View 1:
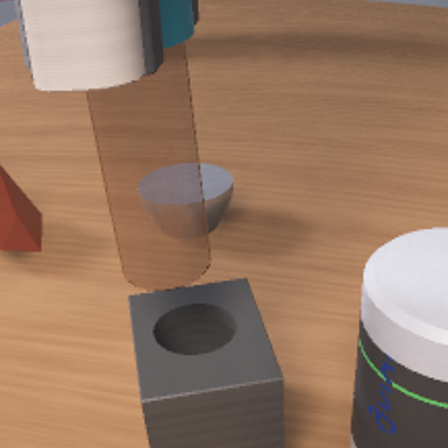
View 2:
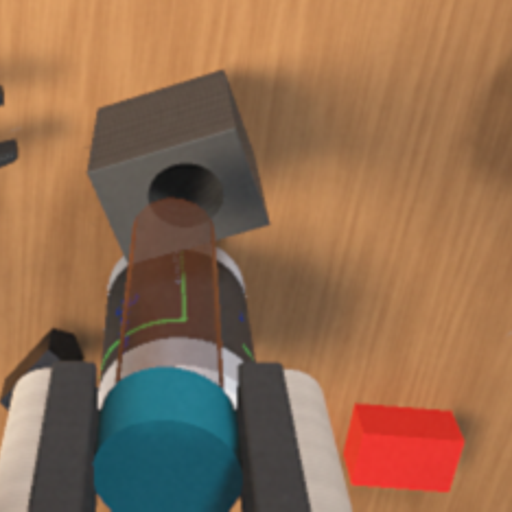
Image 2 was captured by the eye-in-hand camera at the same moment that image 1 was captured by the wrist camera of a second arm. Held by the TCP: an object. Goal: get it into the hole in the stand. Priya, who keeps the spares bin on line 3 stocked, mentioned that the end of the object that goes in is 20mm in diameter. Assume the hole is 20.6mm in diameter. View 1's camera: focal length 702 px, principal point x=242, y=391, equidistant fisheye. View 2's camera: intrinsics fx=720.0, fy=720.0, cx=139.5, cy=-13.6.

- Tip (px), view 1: x=167, y=266
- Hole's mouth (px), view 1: x=194, y=328
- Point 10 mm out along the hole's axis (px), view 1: x=191, y=294
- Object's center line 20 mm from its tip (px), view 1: x=154, y=188
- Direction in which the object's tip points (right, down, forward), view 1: [0.07, 0.71, 0.70]
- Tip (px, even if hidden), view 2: x=173, y=231
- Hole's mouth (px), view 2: x=185, y=195
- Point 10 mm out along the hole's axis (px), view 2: x=187, y=219
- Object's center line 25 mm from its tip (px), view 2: x=171, y=305
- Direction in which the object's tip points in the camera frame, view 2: [0.06, -0.30, 0.95]
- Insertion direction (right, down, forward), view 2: [0.02, -0.33, 0.94]
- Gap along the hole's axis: 20.0 mm
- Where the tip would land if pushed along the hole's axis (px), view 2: x=172, y=183
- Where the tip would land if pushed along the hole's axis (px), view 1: x=176, y=336

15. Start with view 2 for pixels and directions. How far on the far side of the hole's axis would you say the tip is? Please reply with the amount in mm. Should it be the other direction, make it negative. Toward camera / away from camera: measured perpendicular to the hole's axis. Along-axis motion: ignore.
-4.1

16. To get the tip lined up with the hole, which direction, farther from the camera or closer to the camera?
Farther

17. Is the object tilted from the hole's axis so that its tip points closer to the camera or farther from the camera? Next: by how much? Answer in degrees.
2° farther

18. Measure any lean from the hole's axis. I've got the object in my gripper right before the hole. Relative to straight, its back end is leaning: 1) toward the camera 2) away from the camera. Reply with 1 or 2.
1

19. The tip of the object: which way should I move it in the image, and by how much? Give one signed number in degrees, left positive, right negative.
2°

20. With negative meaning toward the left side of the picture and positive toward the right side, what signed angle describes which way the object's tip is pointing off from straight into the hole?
+2°

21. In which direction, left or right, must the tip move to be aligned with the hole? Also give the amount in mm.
3.5 mm right

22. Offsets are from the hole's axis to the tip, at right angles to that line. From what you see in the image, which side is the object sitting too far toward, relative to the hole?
The left

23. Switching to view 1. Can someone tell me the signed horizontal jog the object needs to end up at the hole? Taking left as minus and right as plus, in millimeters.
+4.8 mm

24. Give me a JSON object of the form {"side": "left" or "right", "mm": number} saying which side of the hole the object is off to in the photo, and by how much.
{"side": "left", "mm": 4.8}
